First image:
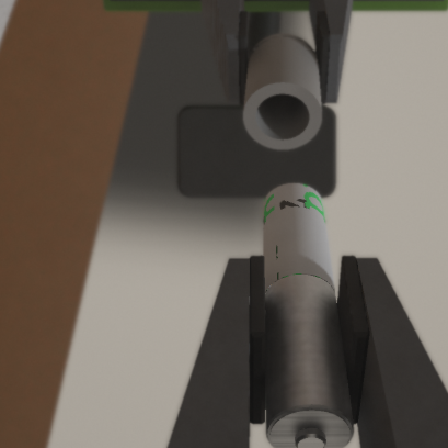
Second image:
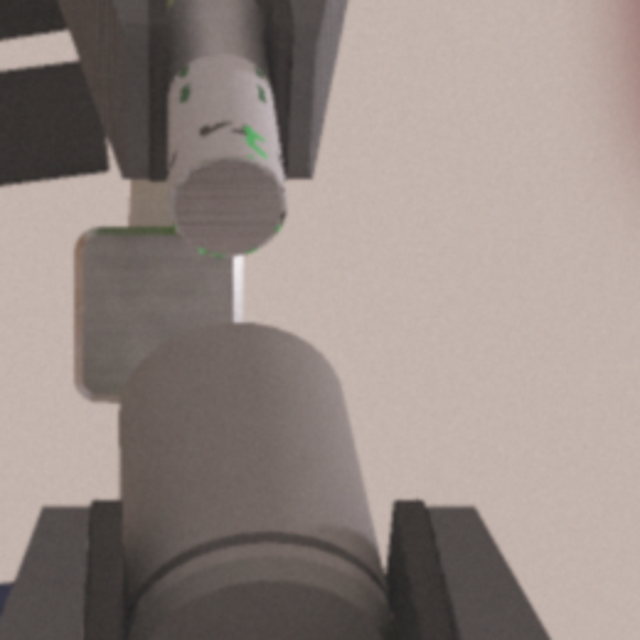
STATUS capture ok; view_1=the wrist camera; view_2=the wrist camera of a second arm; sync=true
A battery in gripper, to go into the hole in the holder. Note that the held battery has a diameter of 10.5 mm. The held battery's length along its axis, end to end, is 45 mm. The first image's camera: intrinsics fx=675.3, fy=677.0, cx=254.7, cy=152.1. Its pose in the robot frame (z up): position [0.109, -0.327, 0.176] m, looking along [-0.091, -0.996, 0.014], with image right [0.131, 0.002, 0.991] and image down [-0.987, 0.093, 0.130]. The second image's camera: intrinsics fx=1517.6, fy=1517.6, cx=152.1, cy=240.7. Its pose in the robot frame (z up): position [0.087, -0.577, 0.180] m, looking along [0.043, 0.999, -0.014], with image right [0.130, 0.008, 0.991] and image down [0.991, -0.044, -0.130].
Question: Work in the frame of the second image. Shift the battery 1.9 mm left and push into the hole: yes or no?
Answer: No. Tilt the battery's tail end 2° toward the camera, pivoting on its tip. Then make that move, and guide it straight in.
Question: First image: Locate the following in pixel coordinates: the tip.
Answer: (292, 206)
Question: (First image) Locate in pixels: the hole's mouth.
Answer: (282, 117)
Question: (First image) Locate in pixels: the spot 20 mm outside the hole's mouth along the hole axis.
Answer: (281, 175)
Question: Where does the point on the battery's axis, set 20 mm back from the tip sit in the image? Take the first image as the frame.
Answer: (299, 289)
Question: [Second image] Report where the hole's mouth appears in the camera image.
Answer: (231, 414)
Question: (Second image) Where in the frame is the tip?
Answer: (228, 209)
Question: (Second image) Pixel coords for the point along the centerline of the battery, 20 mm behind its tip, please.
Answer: (220, 111)
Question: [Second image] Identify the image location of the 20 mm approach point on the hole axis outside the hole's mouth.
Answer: (213, 264)
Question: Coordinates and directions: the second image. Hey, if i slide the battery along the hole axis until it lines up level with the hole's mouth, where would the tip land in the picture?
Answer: (258, 413)
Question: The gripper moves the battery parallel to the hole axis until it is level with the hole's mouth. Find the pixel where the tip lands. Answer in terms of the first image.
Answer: (291, 117)
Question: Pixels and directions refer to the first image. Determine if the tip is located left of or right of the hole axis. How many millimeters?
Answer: Right, 1.9 mm
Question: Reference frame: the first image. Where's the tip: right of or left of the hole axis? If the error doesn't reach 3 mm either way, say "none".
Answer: none
